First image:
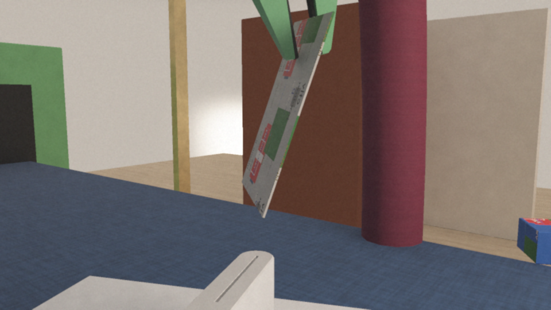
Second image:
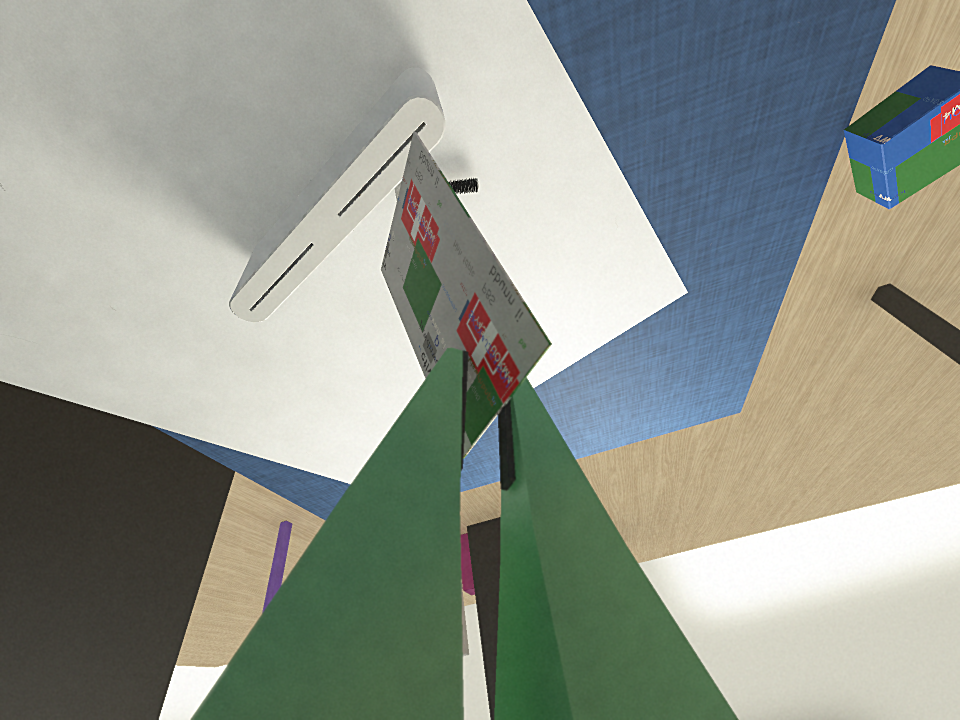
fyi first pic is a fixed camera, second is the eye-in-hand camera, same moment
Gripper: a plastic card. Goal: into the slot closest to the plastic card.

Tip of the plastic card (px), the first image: (251,198)
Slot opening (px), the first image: (239,275)
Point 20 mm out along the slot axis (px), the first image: (238,234)
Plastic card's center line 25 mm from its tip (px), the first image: (268,147)
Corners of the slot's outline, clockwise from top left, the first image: (255,256), (258,256), (218,300), (215,300)
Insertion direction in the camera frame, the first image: [0.00, 0.99, 0.13]
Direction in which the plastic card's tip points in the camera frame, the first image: [-0.32, 0.94, 0.13]
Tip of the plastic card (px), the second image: (395,209)
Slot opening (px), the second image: (378,172)
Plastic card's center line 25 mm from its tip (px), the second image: (418,255)
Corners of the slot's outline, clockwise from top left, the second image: (421,123), (424,126), (341,215), (338,213)
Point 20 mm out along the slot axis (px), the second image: (377,192)
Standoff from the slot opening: 36 mm
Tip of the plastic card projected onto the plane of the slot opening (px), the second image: (395,170)
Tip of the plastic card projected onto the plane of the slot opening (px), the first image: (252,272)
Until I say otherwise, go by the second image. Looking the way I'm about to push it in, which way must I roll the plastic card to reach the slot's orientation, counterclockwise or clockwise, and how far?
Clockwise, 30°.
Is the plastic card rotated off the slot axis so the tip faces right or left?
Left
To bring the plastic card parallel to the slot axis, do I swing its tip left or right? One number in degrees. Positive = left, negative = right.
-17
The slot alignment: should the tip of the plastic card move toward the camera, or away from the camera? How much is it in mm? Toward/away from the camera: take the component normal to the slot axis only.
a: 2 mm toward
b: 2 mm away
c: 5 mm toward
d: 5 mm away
b
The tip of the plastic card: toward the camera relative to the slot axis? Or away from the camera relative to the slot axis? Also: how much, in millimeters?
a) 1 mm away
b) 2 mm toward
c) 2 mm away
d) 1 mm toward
b
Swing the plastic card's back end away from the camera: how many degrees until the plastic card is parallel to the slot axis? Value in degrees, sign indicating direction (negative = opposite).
-8
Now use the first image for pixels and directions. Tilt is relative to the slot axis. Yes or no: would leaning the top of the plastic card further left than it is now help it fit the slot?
yes
